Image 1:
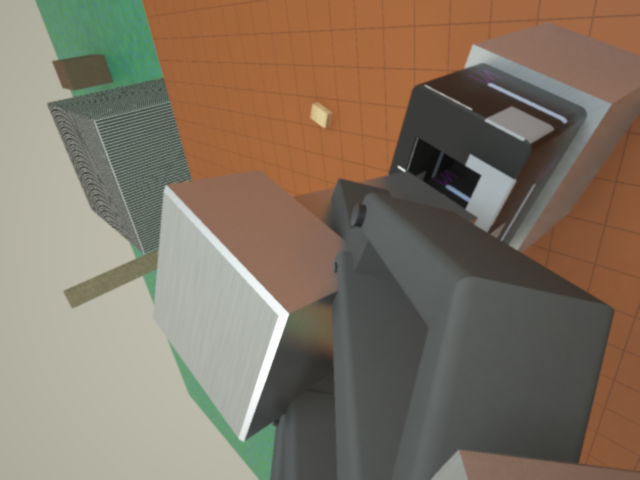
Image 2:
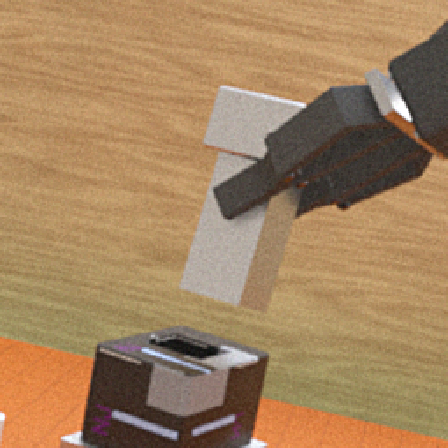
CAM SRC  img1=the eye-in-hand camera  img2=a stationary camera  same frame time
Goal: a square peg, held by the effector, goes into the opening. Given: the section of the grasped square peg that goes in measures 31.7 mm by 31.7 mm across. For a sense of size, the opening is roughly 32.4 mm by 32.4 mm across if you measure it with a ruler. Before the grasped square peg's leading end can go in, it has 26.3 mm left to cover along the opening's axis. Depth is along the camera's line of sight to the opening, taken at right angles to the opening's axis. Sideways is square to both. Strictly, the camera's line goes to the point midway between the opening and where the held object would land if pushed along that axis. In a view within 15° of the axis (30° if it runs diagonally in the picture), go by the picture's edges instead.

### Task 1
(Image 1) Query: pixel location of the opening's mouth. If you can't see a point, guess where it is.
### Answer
[434, 187]

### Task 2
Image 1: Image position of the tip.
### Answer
[422, 228]

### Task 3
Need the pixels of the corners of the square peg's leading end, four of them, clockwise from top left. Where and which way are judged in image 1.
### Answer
[407, 170], [478, 217], [437, 285], [376, 237]

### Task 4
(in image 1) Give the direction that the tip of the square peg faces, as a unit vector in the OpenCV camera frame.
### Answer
[0.70, -0.24, 0.67]

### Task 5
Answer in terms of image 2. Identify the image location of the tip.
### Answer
[222, 300]

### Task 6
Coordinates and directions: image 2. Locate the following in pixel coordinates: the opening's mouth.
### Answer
[187, 346]

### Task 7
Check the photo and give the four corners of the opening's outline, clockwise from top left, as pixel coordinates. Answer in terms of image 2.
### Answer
[141, 341], [176, 333], [232, 351], [199, 360]

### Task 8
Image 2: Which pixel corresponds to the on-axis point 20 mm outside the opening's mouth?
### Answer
[195, 306]

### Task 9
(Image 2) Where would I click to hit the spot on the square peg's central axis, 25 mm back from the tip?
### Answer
[238, 249]

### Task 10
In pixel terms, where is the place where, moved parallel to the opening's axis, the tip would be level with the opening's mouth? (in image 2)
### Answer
[212, 354]

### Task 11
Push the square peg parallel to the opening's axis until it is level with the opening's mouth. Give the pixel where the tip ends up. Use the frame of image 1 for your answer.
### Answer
[461, 203]

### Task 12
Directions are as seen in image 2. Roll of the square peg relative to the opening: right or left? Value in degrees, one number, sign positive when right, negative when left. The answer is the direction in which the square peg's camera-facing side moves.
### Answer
0.0

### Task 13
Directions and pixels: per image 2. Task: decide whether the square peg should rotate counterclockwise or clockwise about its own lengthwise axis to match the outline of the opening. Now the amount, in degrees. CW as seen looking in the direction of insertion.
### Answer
0.0°

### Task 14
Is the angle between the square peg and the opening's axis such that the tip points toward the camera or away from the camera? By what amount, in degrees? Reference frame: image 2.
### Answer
11.5° toward

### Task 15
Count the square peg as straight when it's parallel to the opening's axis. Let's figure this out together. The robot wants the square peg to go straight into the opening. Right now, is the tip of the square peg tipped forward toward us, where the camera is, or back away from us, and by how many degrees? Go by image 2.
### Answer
Forward toward us, 11.5 degrees.

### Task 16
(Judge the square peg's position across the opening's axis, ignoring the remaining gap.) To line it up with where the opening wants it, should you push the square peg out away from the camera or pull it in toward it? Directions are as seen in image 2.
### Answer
Push out

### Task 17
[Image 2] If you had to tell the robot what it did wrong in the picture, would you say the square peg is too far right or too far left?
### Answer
I'd say it's too far right.

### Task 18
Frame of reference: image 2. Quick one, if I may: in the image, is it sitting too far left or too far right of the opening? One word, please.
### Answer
right

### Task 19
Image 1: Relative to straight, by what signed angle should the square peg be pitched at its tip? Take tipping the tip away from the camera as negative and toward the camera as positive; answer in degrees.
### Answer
+11.0°

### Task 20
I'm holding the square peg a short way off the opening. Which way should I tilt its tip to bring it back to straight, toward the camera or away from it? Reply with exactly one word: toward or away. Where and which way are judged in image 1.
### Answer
toward
